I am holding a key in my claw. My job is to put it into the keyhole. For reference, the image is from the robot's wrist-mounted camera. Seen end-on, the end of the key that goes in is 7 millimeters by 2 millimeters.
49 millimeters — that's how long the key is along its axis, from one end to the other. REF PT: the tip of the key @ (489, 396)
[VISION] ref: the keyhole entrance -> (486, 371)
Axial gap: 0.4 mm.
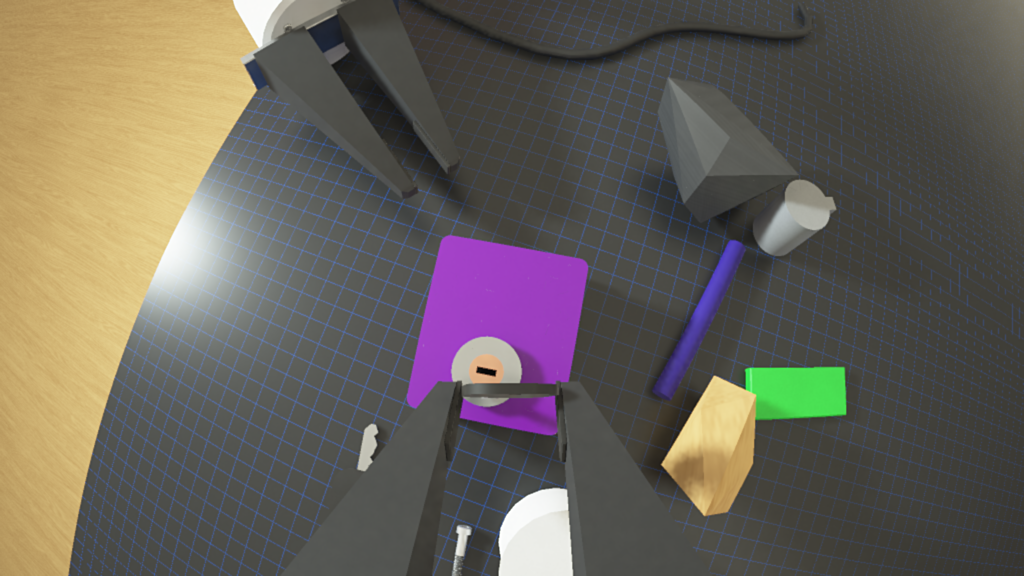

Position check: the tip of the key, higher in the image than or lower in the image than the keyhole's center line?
Lower

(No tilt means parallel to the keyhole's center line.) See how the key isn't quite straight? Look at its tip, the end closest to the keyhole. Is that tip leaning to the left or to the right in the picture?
Left

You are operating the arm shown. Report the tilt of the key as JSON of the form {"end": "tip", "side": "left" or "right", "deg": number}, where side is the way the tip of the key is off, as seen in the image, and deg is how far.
{"end": "tip", "side": "left", "deg": 13}

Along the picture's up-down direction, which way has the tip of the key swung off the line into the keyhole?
Downward

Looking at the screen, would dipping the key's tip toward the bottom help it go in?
No

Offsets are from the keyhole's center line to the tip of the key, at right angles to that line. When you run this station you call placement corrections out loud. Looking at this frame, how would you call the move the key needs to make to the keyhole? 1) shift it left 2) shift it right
1

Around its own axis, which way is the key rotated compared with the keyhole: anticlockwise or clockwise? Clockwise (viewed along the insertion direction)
Anticlockwise
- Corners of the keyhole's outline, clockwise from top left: (477, 366), (497, 370), (495, 376), (475, 372)
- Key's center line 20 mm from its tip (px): (499, 393)
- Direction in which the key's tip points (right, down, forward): [-0.20, 0.24, 0.95]
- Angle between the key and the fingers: 40°
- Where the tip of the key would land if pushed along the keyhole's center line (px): (489, 396)
